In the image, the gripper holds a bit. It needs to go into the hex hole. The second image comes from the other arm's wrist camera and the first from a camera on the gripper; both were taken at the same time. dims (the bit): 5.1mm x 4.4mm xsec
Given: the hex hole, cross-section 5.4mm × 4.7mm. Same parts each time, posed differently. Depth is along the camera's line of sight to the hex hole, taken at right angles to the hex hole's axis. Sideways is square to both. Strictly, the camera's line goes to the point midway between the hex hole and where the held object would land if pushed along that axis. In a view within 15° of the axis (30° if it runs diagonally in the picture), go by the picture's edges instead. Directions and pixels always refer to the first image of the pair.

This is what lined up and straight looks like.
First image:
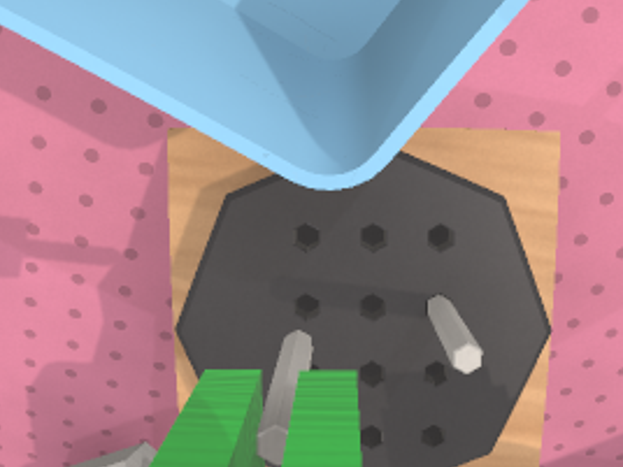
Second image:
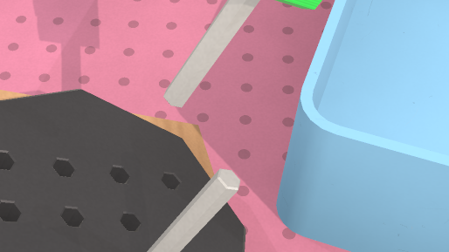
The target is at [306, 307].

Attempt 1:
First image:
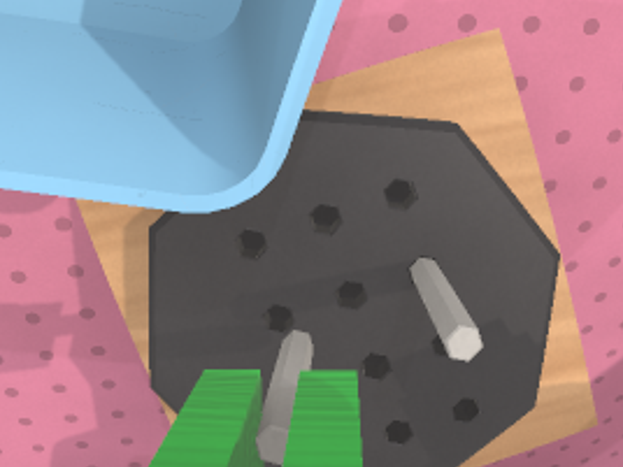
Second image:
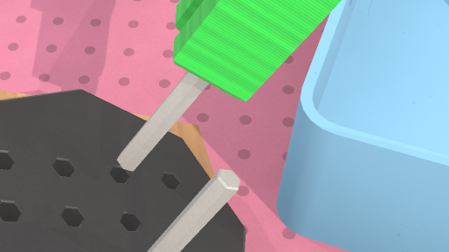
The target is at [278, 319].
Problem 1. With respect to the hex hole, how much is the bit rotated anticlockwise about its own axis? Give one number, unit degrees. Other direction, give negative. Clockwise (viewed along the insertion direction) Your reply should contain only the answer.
-4

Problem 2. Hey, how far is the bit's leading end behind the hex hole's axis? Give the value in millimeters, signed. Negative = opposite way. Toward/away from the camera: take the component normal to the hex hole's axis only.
1
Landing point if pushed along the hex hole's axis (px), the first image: [299, 328]

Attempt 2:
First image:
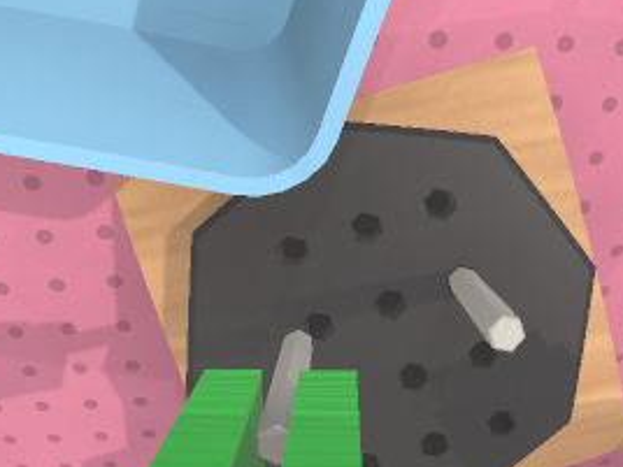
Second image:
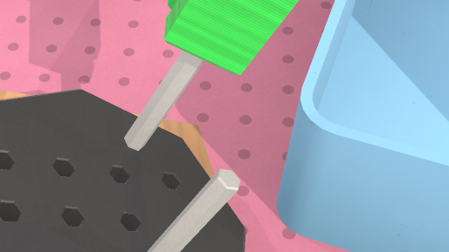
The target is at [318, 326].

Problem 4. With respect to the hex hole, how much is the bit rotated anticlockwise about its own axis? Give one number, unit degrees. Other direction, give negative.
-18

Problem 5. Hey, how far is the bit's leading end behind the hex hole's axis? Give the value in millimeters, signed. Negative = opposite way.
1
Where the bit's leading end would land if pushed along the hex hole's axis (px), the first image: [301, 330]

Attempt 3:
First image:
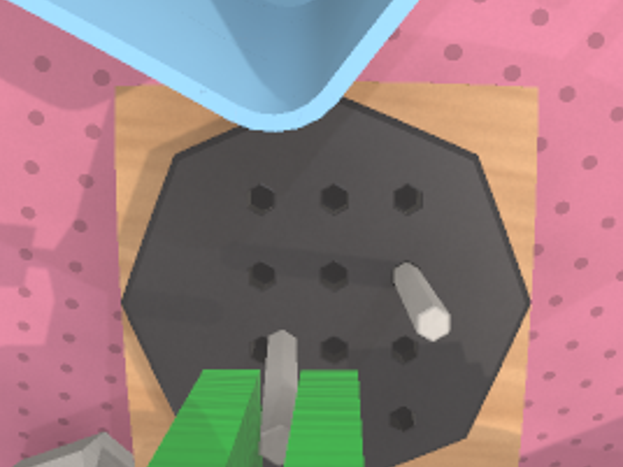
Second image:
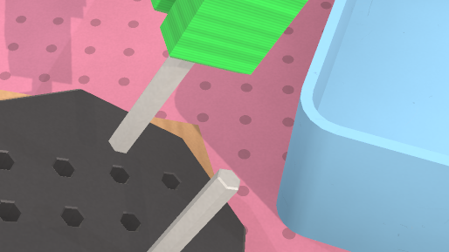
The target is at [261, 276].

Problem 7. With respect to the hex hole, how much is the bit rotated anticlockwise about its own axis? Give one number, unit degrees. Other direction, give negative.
-5

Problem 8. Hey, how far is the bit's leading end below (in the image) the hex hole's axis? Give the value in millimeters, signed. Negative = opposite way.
8
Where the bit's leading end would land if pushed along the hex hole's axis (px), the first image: [286, 321]

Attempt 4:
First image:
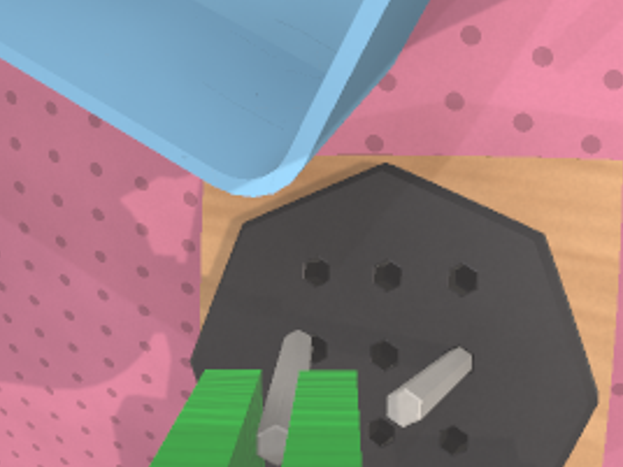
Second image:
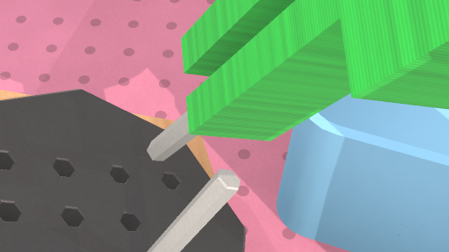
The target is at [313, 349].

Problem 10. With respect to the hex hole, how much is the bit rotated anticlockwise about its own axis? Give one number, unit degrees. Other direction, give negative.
0

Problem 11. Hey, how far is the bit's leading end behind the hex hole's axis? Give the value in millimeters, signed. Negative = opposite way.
-3
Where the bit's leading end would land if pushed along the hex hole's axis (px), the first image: [326, 334]
